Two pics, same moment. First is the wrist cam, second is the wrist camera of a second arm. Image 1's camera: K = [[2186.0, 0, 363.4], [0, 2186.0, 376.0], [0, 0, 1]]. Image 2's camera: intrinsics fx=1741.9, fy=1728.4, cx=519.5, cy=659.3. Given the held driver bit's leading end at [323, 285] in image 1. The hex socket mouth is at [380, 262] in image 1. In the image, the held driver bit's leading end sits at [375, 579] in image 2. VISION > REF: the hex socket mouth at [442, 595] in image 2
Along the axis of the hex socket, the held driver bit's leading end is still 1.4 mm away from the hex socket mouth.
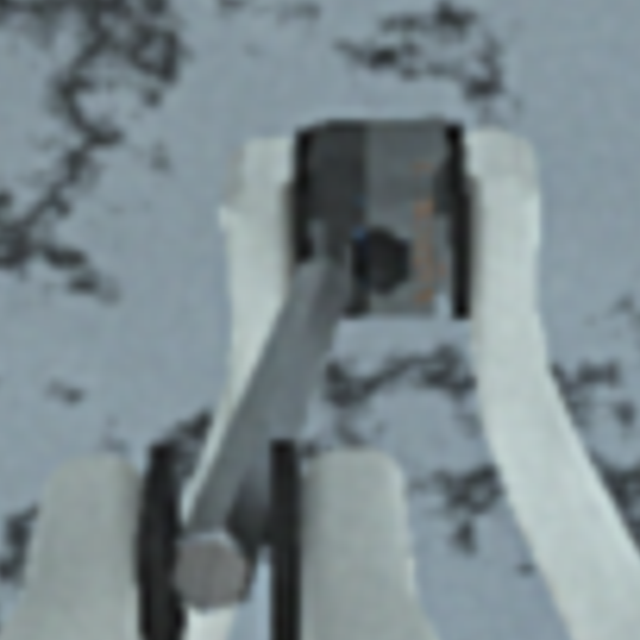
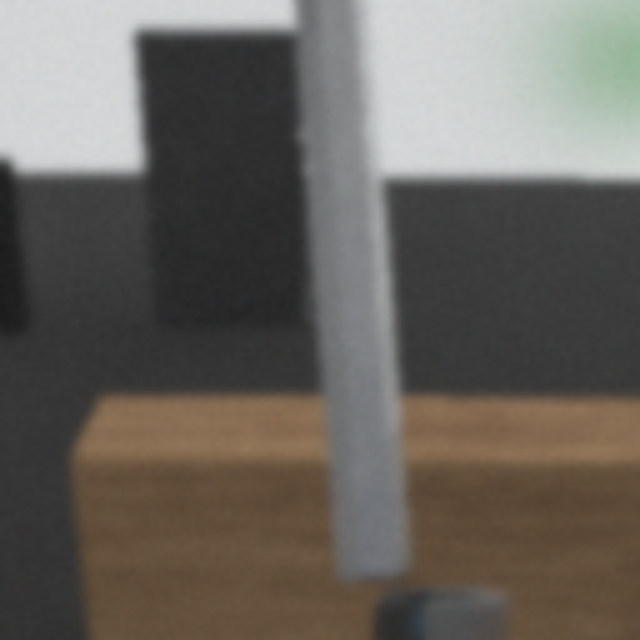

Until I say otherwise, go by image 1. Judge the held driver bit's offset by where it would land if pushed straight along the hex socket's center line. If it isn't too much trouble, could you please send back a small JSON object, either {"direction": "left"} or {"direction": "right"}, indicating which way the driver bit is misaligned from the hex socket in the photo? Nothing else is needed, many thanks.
{"direction": "left"}
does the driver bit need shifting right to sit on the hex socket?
yes
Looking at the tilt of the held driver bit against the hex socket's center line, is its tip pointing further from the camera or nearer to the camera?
further
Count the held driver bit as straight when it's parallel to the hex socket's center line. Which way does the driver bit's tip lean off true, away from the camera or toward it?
Away
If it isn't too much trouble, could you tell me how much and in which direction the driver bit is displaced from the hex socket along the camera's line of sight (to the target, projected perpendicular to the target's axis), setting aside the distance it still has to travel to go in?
1.9 mm away from the camera
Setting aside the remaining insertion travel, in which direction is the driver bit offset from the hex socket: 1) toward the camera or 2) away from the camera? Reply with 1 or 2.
2
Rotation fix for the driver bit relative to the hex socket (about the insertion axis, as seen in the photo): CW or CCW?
CCW
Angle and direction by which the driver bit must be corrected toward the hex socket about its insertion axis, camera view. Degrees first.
16° counterclockwise
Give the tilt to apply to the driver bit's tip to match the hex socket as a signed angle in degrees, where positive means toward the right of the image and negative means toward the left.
-4°
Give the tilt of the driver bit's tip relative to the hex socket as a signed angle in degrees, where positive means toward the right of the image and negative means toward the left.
+4°
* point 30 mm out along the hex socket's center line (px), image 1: [379, 393]
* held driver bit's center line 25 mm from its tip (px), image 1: [291, 367]
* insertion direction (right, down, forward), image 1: [0.01, -0.39, 0.92]
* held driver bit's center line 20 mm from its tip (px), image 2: [355, 319]
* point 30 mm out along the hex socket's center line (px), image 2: [440, 202]
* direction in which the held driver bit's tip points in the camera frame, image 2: [0.07, 1.00, 0.06]
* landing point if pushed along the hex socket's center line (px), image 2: [375, 597]
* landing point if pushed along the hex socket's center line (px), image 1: [323, 279]
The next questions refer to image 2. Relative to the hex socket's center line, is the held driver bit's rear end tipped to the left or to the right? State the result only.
left
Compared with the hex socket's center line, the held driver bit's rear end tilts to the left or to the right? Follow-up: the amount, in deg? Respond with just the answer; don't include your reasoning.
4 degrees left
